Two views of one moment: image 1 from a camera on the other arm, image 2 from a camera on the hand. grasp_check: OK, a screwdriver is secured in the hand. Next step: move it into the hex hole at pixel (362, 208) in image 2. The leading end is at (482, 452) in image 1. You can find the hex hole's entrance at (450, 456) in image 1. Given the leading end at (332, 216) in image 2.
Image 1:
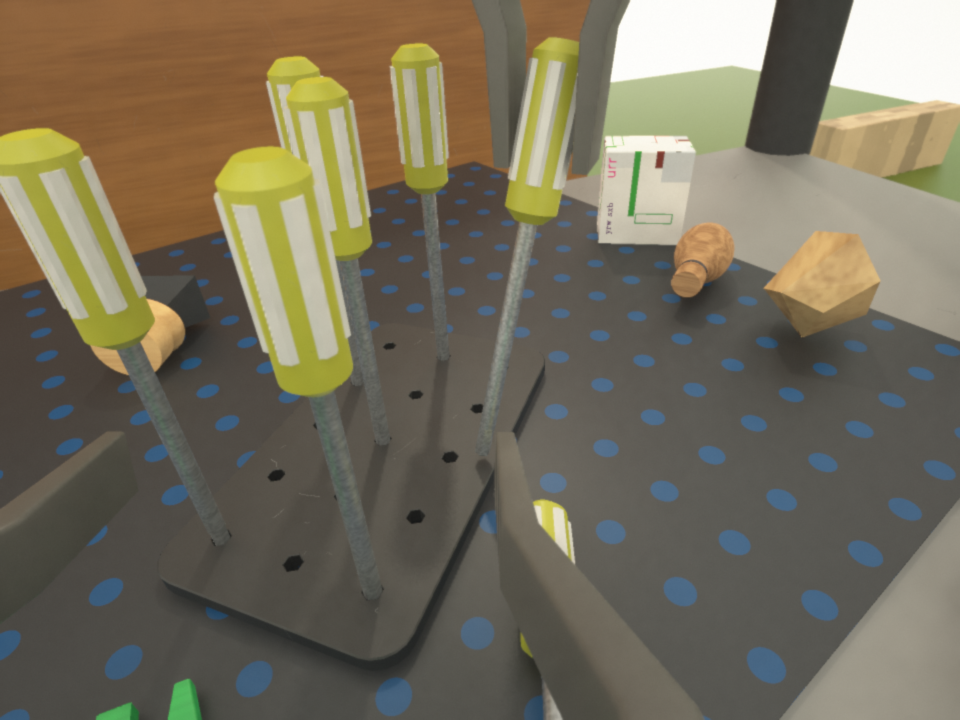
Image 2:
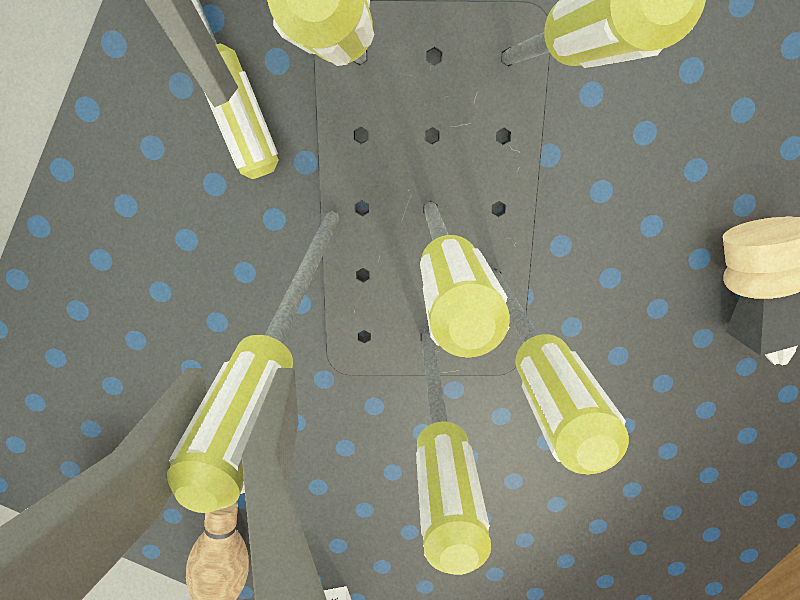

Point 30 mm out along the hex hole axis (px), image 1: (442, 384)
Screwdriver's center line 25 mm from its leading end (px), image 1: (496, 383)
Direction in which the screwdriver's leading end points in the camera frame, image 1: [-0.17, 0.90, 0.41]
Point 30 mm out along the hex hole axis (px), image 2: (356, 226)
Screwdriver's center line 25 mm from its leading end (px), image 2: (316, 251)
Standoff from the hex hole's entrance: 3 mm
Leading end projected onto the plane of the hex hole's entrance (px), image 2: (333, 215)
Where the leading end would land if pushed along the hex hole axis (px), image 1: (482, 459)

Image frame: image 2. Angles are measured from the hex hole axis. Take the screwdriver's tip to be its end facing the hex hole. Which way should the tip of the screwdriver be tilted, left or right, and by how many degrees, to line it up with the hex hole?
Left, 7 degrees

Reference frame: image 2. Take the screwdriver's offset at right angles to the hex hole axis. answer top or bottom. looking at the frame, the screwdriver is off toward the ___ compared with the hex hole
bottom

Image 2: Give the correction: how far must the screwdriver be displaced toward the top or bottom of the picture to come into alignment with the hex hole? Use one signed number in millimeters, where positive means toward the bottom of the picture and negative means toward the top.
-2 mm

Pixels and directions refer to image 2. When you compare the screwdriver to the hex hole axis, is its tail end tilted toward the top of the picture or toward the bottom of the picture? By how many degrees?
Down, 15°

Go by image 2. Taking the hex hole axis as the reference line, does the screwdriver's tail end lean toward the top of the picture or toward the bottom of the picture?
Down

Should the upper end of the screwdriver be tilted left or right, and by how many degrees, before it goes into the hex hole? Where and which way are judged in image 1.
Left, 13 degrees

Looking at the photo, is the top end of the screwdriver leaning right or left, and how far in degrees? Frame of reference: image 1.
Right, 13°
